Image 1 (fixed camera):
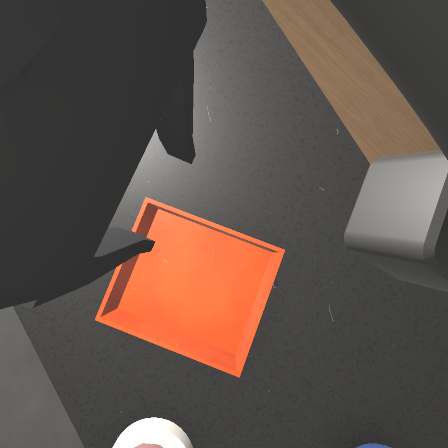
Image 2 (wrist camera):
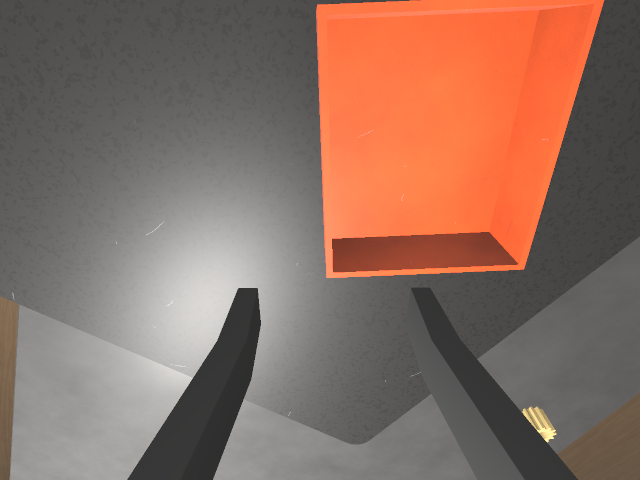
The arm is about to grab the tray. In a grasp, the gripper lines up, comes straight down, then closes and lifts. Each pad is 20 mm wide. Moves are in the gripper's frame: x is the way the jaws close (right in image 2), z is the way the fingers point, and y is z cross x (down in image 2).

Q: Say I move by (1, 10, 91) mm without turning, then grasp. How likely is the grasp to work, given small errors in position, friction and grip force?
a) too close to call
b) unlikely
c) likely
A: c

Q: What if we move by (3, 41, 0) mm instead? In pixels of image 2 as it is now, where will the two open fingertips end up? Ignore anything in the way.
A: (271, 371) and (402, 370)

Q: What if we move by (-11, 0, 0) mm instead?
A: (234, 307) and (383, 306)

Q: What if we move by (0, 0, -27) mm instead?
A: (250, 355) and (425, 354)

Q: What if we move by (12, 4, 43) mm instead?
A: (291, 260) and (409, 260)

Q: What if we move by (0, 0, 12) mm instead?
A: (262, 290) and (402, 289)

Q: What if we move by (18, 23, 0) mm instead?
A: (301, 346) and (438, 345)

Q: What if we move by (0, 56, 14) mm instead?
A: (270, 369) and (387, 368)

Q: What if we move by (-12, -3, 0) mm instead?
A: (229, 301) and (380, 300)
